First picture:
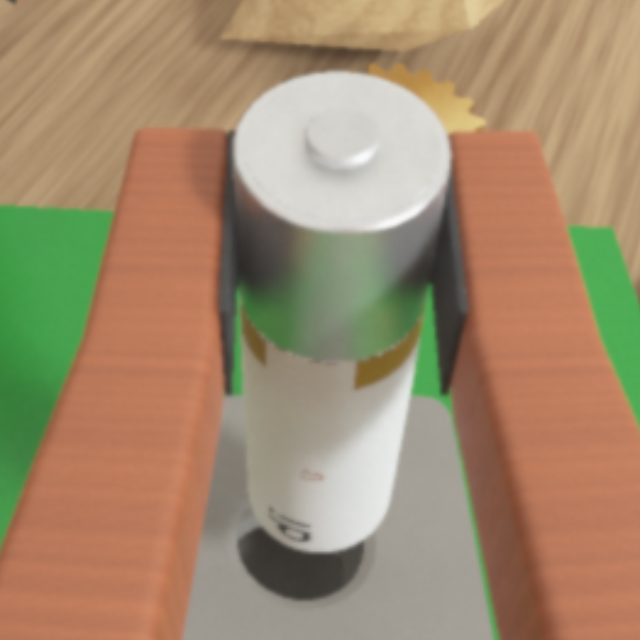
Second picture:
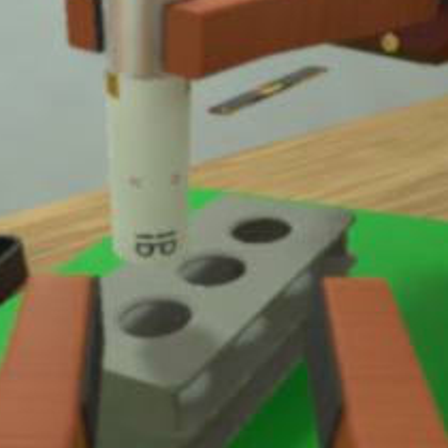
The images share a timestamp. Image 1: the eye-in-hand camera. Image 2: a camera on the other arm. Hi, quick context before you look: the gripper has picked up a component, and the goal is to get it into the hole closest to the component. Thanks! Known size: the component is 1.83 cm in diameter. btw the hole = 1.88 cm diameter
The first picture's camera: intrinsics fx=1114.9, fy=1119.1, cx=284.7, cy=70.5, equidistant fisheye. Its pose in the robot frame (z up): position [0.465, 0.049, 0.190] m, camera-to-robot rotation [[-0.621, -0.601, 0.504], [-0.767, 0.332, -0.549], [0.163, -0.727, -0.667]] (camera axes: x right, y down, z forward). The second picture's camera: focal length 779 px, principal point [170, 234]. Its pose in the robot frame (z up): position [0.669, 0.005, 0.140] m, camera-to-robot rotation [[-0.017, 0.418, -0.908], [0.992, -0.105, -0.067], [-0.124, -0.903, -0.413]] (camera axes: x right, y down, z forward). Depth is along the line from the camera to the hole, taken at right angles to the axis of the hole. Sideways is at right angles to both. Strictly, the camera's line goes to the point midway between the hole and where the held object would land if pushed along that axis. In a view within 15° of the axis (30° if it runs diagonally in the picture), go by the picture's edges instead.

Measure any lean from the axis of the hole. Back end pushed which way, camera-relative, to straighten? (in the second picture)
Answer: Away from the camera.
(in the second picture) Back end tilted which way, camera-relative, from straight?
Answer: Toward the camera.
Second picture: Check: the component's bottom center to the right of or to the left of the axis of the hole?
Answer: right
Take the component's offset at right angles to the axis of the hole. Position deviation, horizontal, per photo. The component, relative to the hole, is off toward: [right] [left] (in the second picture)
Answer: Right
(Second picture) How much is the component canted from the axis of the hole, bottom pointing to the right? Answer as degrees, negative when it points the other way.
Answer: -7
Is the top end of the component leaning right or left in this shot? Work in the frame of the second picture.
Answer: Right.
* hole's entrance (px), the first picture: [301, 539]
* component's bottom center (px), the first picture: [319, 489]
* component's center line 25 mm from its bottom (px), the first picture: [326, 391]
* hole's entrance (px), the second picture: [155, 315]
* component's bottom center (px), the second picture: [150, 246]
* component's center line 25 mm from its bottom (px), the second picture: [149, 152]
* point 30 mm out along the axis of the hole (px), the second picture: [138, 206]
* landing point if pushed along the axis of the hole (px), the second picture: [161, 314]
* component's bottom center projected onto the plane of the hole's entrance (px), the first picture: [294, 545]
